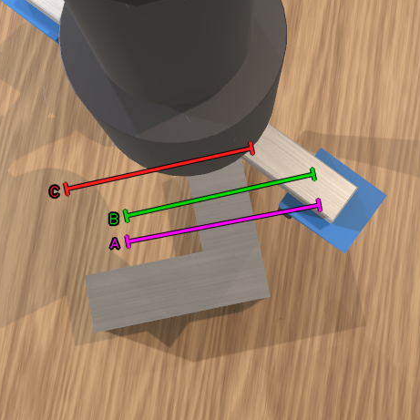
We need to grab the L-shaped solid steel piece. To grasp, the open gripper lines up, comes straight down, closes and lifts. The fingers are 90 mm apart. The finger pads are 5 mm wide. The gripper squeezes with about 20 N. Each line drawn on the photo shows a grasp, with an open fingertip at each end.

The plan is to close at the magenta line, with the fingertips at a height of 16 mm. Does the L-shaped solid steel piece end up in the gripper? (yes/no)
yes
